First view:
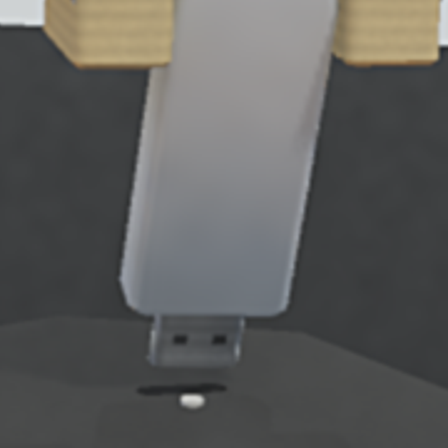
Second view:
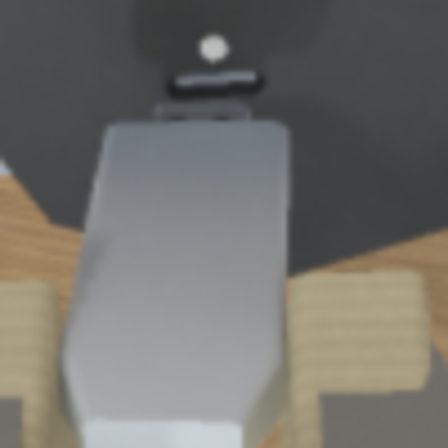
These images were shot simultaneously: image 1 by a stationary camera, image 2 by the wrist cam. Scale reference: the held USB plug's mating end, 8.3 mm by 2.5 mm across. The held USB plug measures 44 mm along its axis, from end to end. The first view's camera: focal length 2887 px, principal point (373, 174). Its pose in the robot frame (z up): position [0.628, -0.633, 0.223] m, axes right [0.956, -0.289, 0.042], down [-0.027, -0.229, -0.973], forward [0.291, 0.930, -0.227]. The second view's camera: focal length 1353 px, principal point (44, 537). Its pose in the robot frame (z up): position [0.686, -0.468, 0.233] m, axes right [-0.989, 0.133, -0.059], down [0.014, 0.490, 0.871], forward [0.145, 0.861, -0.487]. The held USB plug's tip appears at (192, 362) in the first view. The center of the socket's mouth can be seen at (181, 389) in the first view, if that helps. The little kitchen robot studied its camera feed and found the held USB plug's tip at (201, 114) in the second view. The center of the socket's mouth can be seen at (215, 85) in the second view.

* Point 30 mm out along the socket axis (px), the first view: (190, 68)
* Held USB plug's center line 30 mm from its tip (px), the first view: (238, 75)
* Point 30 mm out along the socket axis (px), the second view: (216, 371)
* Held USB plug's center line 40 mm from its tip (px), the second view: (167, 405)
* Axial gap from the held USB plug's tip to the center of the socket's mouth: 2 mm
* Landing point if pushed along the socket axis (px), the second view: (201, 95)
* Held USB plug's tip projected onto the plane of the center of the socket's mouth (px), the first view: (191, 385)

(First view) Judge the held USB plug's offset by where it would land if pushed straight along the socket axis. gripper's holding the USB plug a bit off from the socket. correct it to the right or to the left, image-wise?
to the left

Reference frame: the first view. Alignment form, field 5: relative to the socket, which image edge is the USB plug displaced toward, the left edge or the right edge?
Right edge

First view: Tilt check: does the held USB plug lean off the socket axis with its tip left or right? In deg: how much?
Left, 6.3°

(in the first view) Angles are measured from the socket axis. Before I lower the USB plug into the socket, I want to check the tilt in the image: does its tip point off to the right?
No

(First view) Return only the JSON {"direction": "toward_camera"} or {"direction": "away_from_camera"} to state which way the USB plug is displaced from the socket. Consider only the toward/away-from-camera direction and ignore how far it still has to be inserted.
{"direction": "away_from_camera"}

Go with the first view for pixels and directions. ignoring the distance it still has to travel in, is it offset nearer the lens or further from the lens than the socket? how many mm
further from the lens, 1 mm

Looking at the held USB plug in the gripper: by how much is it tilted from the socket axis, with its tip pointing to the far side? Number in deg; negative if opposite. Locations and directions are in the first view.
16.1

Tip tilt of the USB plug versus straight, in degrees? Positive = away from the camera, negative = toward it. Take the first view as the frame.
+16.1°

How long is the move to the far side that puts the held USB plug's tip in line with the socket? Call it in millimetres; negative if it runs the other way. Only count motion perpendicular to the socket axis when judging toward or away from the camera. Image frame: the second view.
-1

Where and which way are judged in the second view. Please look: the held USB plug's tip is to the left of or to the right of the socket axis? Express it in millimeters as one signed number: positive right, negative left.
-1

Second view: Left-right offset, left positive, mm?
1 mm
